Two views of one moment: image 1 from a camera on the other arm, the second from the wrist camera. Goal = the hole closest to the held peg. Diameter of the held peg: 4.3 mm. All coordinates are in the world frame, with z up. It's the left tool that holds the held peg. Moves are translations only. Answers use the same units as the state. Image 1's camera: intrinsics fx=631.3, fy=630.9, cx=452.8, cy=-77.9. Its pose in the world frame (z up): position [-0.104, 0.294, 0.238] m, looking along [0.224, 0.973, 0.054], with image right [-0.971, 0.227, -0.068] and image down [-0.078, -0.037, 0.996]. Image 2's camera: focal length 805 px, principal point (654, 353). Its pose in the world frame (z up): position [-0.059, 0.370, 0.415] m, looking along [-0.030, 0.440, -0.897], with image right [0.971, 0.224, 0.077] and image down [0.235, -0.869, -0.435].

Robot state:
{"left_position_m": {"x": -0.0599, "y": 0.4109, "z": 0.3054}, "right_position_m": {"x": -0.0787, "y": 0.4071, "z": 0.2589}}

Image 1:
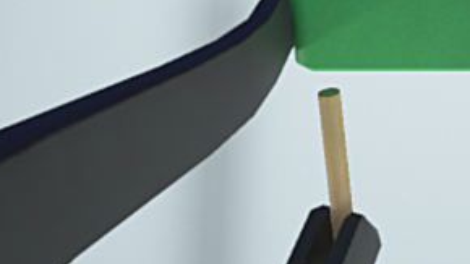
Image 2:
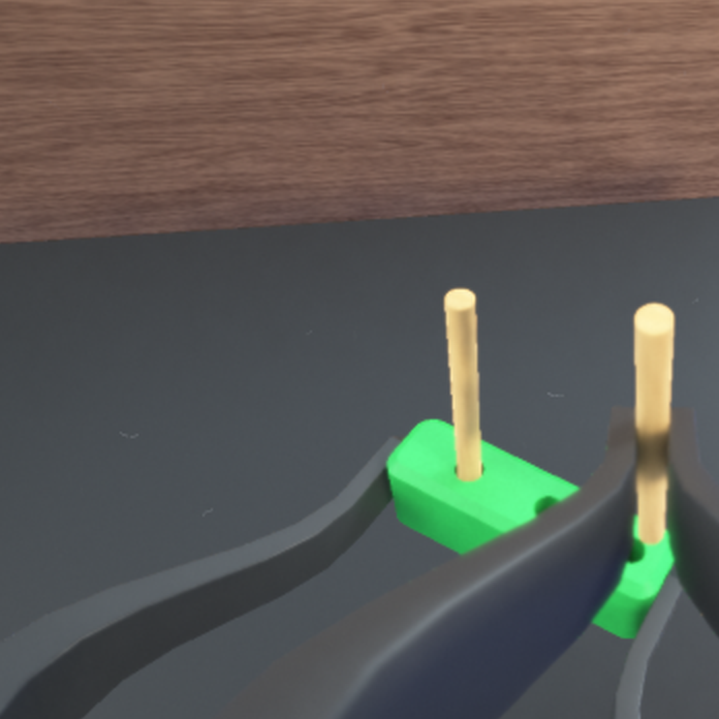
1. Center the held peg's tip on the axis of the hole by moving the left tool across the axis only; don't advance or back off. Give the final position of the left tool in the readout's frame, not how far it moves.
{"x": -0.0626, "y": 0.4113, "z": 0.3053}
